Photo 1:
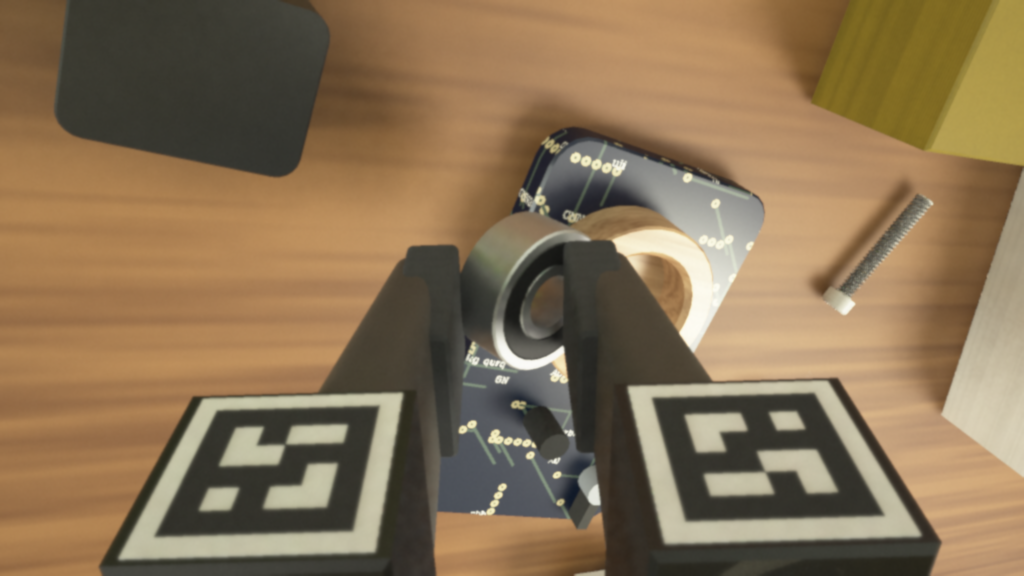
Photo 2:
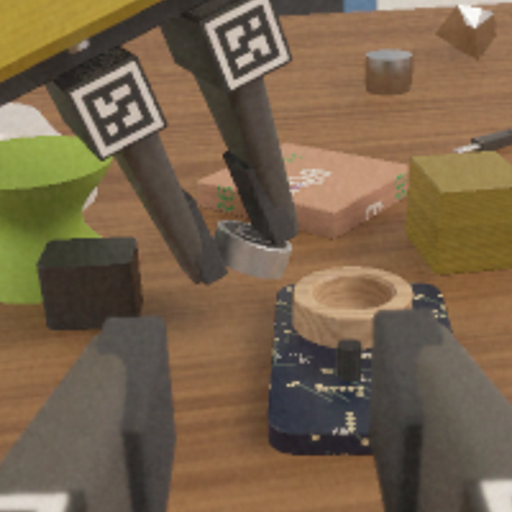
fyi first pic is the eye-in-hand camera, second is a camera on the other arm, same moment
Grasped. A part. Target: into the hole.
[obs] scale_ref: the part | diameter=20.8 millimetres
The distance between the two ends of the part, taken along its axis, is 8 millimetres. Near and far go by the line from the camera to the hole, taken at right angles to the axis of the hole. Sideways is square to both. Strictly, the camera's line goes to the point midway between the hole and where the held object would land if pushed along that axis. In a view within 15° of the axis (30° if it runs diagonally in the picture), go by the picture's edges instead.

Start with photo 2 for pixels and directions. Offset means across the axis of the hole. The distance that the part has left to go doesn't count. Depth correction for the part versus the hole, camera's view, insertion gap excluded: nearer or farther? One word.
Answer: nearer
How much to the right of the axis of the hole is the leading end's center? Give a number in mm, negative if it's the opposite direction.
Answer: -28.2
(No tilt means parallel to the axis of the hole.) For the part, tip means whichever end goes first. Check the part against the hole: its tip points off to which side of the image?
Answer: Left
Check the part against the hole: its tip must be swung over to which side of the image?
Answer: Right
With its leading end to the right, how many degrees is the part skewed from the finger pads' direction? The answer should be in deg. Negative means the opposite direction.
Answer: -41
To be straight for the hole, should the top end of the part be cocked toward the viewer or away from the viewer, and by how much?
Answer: Toward the viewer, 8°
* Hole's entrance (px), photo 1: [632, 313]
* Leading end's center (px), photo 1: [512, 280]
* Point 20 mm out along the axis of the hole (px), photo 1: [696, 380]
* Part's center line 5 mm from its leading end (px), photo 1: [536, 293]
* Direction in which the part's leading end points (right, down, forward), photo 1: [-0.67, -0.38, 0.64]
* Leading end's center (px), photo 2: [246, 262]
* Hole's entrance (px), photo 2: [352, 290]
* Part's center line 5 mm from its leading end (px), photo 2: [252, 245]
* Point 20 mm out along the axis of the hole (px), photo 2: [353, 219]
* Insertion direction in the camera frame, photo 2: [0.03, 0.86, 0.50]
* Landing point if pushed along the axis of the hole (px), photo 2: [247, 285]
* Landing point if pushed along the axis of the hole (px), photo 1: [496, 260]
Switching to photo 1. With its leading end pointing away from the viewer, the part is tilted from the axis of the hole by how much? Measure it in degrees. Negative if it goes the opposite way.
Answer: -13
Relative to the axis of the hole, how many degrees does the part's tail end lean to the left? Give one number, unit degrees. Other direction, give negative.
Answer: -17
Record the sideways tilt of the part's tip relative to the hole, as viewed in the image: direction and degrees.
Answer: Left, 17°
